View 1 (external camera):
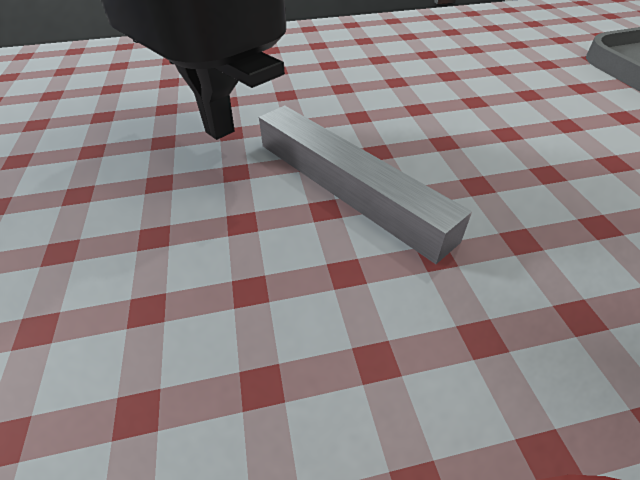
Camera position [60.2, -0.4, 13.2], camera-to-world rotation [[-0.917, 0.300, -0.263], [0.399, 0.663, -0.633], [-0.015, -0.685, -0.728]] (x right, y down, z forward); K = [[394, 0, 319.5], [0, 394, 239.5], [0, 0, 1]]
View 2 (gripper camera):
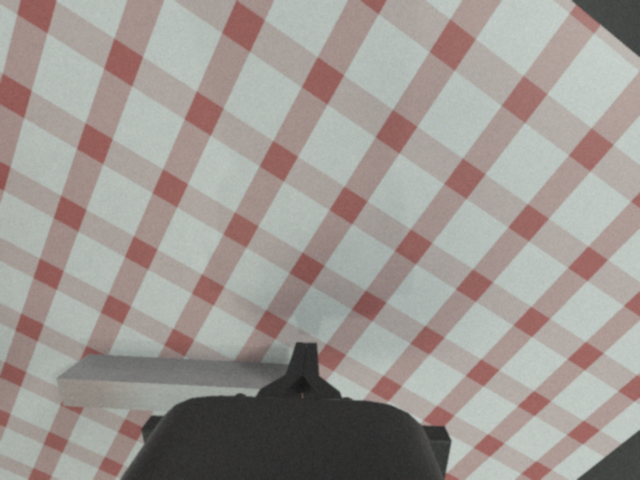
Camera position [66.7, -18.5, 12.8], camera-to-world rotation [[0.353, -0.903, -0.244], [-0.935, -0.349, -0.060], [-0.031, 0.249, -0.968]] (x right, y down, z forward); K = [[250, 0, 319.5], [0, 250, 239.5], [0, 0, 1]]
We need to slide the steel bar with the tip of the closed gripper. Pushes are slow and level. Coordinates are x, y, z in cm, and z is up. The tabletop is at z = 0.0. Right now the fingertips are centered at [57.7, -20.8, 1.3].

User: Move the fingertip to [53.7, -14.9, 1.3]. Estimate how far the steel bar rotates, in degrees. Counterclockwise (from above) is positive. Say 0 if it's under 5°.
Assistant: 0

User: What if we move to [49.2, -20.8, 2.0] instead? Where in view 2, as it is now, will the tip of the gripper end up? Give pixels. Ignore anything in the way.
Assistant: [257, 473]

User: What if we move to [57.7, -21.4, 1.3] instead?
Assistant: [317, 355]

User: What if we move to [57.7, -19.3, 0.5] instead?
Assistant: [283, 334]

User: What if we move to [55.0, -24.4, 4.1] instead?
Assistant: [355, 463]

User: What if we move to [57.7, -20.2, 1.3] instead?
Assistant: [297, 349]
